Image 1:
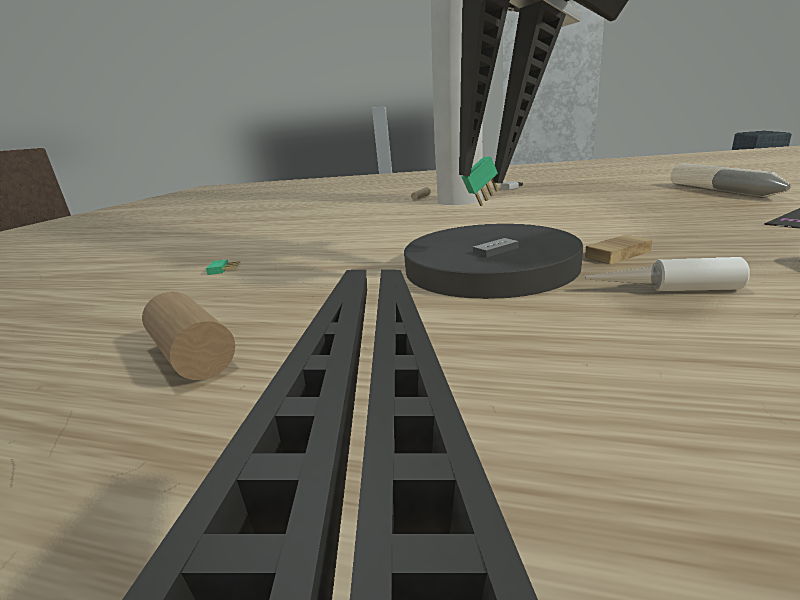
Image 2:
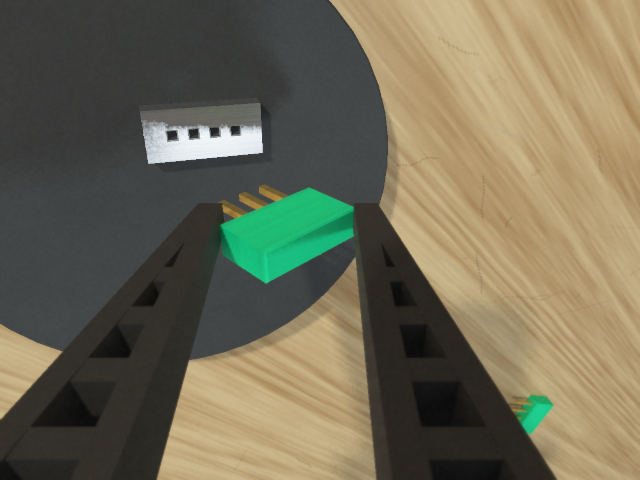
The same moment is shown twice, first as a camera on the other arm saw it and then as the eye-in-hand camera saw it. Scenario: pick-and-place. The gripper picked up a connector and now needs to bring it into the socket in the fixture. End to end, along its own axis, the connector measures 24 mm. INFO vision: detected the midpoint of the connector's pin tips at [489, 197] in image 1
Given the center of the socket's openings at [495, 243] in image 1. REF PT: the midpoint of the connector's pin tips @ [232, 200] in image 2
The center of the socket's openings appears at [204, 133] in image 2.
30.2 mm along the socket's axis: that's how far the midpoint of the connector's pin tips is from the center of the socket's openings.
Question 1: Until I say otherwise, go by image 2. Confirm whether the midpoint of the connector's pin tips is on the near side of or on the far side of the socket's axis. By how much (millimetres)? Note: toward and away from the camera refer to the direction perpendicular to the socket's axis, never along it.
4.0 mm to the far side
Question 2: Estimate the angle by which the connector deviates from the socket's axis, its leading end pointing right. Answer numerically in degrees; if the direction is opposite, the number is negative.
-27
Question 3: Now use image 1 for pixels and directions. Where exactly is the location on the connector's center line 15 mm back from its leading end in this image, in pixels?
[481, 178]
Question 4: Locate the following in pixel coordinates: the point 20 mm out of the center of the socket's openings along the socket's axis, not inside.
[495, 213]
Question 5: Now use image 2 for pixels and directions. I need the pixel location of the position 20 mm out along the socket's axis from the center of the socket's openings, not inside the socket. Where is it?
[215, 164]
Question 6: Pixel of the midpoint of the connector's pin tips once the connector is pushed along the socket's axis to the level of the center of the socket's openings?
[213, 147]
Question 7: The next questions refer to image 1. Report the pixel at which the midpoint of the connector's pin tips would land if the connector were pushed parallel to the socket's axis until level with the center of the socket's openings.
[489, 243]
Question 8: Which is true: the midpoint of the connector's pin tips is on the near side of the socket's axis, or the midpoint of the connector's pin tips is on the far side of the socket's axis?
far side
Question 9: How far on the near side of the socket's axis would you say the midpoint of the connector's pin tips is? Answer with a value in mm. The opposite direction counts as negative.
-1.6
